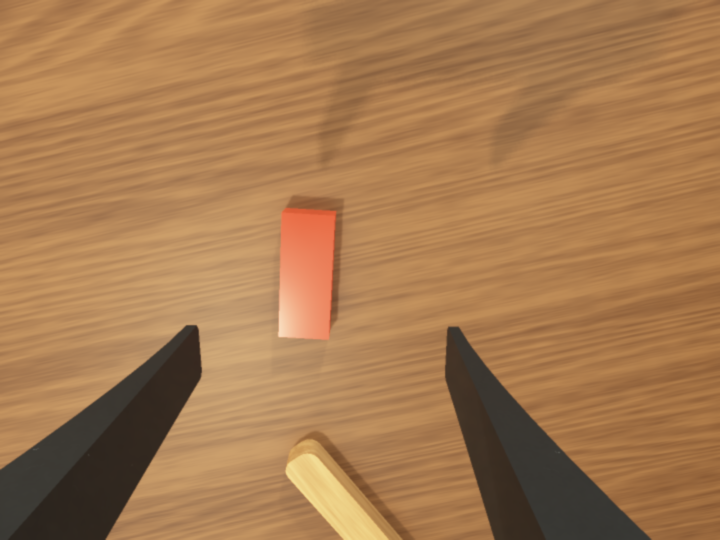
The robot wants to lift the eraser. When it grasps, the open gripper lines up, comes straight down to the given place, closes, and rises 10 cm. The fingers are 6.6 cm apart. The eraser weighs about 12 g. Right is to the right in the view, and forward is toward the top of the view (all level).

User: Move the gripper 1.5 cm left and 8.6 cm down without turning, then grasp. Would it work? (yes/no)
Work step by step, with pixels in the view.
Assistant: Open fingertips: [224, 267] and [380, 268]
Their height above the table: 1.6 cm
Way in: clear.
Between the pads: nothing. They close 0.3 cm short of it.
Answer: no
